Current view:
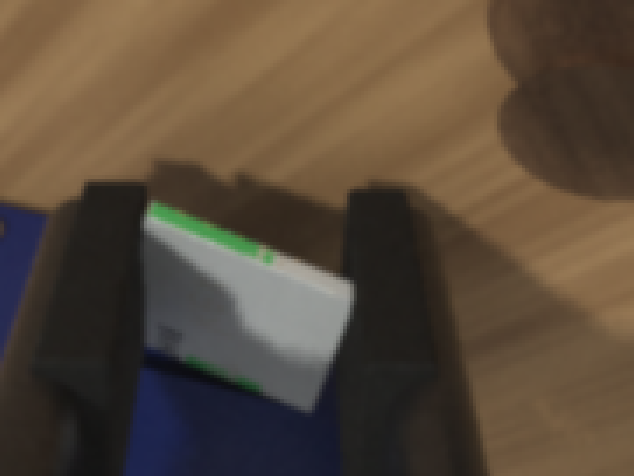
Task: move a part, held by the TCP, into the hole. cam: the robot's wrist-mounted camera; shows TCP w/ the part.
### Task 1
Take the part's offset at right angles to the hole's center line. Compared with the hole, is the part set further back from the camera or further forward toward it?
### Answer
Further forward

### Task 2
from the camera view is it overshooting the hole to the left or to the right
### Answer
to the right

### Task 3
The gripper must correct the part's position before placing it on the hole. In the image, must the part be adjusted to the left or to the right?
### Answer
To the left

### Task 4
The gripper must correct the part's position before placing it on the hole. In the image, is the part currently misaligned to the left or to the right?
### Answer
To the right

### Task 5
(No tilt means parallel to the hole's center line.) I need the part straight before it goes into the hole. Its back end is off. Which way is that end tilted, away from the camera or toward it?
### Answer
Toward the camera.

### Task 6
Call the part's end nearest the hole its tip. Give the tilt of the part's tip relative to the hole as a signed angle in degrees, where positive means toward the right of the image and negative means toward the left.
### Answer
-4°

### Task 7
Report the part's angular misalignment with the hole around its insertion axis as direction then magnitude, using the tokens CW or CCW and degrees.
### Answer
CW 6

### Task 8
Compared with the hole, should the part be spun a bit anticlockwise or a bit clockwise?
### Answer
anticlockwise

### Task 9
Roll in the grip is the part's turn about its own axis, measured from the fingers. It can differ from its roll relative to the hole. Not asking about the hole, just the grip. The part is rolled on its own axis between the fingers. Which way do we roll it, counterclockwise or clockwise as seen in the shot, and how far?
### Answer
Counterclockwise, 21°

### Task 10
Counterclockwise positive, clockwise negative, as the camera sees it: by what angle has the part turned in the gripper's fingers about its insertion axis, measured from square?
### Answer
-21°
